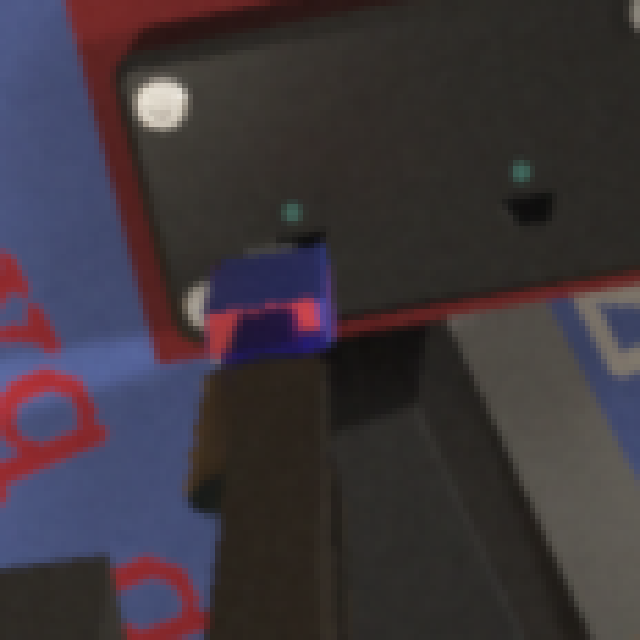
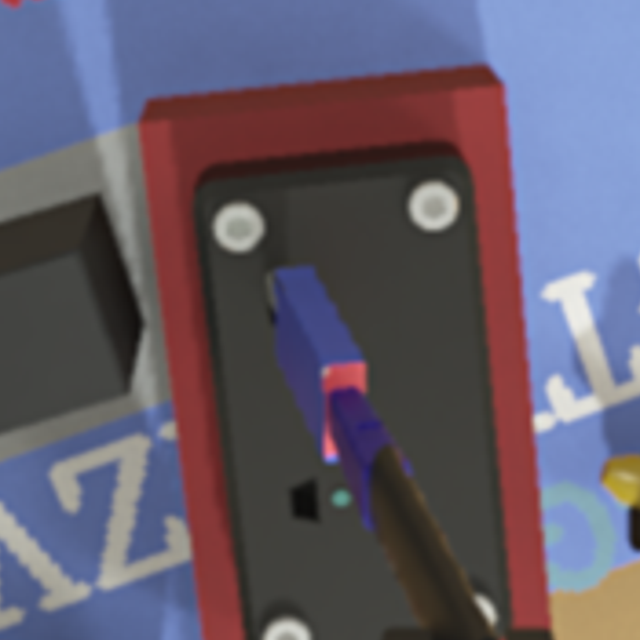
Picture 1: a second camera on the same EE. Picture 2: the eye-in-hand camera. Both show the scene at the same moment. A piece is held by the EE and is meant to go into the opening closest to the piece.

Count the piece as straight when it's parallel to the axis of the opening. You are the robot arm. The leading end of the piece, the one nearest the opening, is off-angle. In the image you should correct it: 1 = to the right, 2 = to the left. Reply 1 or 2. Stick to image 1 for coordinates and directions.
1
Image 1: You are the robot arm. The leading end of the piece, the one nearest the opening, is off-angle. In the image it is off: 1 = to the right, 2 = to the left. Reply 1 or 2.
2
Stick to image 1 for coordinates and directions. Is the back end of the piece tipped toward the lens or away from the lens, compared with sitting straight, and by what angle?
Toward the lens, 13°
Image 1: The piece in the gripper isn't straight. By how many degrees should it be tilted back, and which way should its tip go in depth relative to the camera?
13°, tip toward the camera
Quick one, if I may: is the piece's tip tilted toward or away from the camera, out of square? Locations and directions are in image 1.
Away
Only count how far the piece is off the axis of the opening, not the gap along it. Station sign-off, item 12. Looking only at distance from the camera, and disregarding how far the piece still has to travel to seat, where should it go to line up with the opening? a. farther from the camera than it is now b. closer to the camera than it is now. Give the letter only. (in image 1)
b
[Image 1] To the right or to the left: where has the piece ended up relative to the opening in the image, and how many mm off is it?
To the left, 2.9 mm
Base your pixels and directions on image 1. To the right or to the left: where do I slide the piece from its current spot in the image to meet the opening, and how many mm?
To the right, 2.9 mm
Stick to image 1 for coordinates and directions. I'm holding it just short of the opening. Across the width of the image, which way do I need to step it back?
To the right.
